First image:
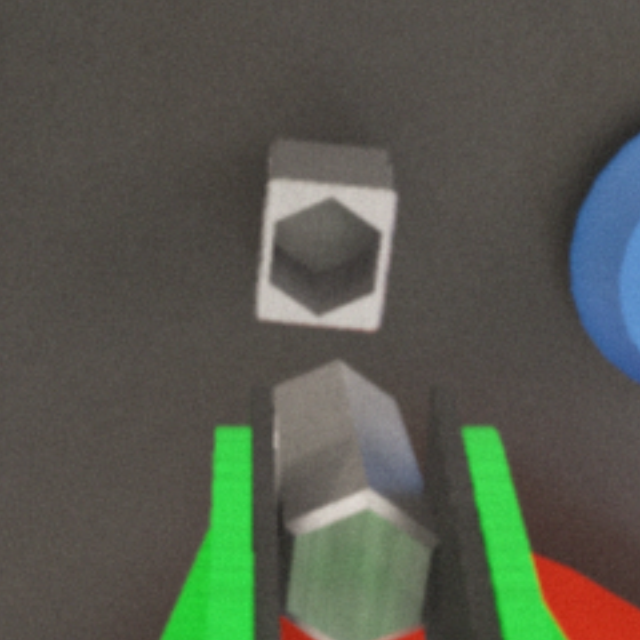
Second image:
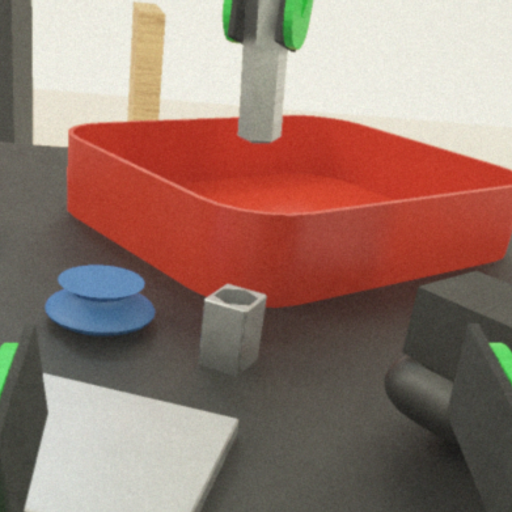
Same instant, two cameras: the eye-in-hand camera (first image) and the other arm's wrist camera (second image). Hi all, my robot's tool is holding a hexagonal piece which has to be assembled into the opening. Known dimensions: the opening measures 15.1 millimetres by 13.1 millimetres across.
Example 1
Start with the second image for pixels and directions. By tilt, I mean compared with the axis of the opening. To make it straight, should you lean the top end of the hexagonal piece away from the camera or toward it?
away
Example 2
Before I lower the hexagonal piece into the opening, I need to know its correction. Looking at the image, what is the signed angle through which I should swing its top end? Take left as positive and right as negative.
-3°
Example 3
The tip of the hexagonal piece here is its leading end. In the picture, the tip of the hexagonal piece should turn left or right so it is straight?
left
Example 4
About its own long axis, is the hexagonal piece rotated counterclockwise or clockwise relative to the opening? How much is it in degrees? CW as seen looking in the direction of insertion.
1° clockwise
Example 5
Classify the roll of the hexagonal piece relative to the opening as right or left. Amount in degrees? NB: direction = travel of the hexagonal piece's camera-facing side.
1° left
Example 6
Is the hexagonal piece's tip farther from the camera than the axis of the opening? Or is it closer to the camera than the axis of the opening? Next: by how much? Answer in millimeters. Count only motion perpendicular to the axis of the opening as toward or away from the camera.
2 mm farther
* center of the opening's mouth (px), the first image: [324, 257]
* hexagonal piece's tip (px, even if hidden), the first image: [329, 425]
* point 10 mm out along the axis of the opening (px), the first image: [325, 280]
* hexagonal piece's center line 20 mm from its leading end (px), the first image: [341, 492]
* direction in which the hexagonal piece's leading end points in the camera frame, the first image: [0.00, -0.33, 0.94]
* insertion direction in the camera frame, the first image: [0.04, -0.42, 0.91]
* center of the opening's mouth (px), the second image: [236, 296]
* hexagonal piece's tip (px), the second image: [259, 138]
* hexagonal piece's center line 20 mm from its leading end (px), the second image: [263, 68]
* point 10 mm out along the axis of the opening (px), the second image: [239, 268]
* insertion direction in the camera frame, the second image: [-0.10, 0.86, 0.49]
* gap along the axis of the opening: 51 mm
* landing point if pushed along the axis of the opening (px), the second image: [238, 294]
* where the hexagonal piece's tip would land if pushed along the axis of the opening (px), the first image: [323, 274]
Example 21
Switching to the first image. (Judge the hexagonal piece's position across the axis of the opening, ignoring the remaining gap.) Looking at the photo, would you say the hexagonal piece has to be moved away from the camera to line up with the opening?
No
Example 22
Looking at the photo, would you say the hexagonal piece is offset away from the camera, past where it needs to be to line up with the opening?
Yes
